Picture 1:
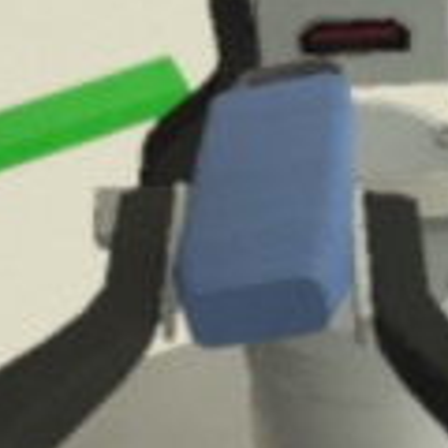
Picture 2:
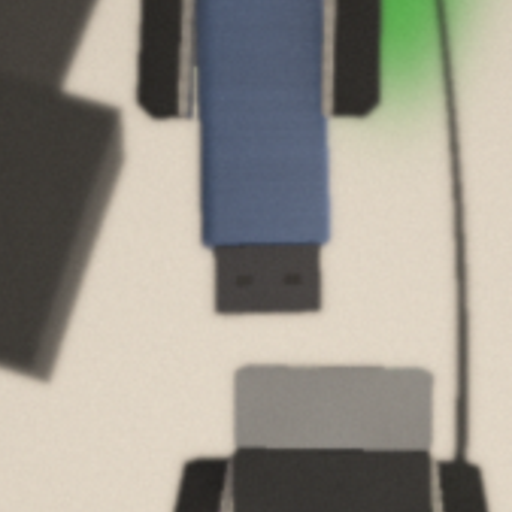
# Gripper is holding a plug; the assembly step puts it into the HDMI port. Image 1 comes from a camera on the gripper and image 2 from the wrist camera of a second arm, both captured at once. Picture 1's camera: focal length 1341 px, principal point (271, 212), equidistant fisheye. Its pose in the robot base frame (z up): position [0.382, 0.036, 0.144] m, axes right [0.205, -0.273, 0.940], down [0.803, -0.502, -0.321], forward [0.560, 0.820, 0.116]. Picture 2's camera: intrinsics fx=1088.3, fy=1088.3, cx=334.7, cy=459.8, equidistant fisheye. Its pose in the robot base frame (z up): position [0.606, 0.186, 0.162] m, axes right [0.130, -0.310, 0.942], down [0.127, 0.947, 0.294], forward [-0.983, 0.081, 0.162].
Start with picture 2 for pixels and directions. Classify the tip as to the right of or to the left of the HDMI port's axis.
left
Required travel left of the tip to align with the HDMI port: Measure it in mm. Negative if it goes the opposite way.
-8.8
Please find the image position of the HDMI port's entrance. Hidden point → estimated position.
(333, 367)
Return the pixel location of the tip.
(267, 314)
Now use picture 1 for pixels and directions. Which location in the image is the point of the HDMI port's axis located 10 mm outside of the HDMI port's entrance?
(357, 74)
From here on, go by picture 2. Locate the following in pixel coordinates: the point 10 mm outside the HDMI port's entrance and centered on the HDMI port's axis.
(335, 292)
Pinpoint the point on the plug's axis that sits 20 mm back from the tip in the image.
(263, 165)
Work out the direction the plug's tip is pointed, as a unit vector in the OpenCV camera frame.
[0.03, 1.00, 0.06]
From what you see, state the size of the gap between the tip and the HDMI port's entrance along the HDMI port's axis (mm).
6.9
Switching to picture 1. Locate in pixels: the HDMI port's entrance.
(354, 36)
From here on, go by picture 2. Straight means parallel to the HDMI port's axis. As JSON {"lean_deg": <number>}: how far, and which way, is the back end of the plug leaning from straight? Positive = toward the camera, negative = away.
{"lean_deg": -4}
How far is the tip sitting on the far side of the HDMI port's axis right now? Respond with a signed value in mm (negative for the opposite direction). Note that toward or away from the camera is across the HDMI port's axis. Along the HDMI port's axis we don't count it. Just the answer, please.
-1.6
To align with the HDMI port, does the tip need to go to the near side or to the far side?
far side
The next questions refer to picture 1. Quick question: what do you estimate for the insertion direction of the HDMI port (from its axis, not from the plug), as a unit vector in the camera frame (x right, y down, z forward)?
[0.02, -0.57, 0.82]
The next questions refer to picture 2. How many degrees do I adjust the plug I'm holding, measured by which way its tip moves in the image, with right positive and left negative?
-3°
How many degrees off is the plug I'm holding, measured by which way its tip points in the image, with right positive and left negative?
3°
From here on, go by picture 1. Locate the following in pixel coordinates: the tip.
(288, 78)
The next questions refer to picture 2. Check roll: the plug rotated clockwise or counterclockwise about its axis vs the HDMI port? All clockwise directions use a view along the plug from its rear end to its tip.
counterclockwise
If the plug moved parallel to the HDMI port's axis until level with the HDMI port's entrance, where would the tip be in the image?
(267, 366)
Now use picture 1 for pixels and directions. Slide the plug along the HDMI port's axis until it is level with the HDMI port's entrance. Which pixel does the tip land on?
(288, 53)
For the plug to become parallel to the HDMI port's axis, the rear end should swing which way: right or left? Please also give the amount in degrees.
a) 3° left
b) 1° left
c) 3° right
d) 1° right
c
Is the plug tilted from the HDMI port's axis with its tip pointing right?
yes
